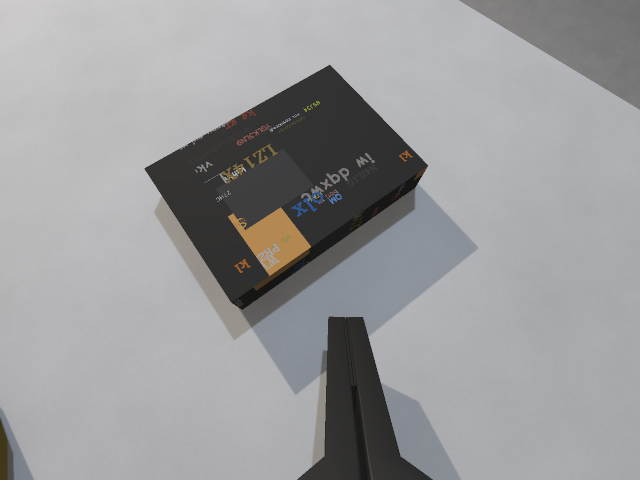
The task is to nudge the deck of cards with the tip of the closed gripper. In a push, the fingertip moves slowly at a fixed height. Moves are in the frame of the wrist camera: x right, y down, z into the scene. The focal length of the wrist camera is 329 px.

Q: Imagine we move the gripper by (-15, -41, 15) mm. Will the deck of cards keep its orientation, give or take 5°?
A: Yes

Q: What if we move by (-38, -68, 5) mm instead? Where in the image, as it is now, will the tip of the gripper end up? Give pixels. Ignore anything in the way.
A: (237, 142)

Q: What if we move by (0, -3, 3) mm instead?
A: (344, 325)
